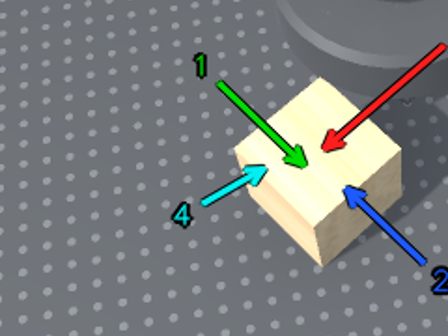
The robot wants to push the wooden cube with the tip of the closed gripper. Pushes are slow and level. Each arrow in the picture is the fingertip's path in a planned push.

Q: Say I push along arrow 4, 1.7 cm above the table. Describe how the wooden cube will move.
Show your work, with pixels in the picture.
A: The push goes from (204, 202) to (263, 169).
In the picture, it goes mostly right.
The center of mass is at (321, 173). Projected to the push's height, it's at (322, 177).
The push's line passes above the center of mass.
Pushing right, above the center of mass, turns it clockwise.
Answer: It slides, and turns clockwise by about 10° (seen from above).
